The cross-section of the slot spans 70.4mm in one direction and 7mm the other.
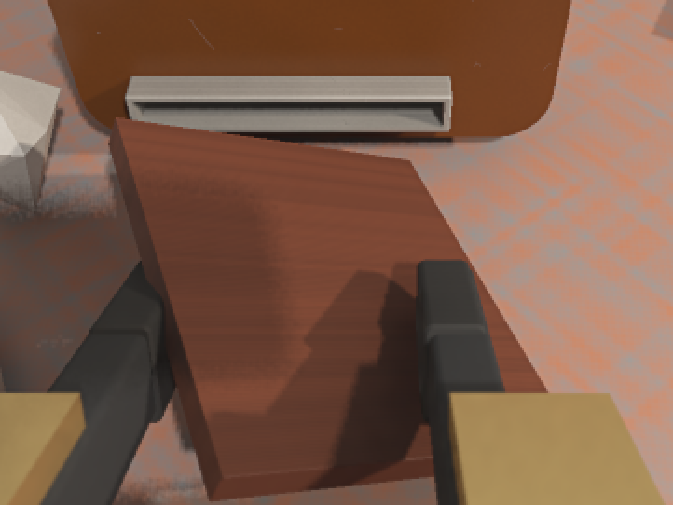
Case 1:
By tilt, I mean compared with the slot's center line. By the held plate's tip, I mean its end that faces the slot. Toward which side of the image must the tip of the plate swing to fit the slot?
Right
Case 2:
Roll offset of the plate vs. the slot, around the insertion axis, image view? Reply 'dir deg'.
cw 26.2
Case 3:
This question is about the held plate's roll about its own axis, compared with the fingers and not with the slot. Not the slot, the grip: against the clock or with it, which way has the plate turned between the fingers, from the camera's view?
with
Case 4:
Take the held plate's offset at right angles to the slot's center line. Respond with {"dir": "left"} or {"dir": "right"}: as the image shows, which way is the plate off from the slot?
{"dir": "left"}
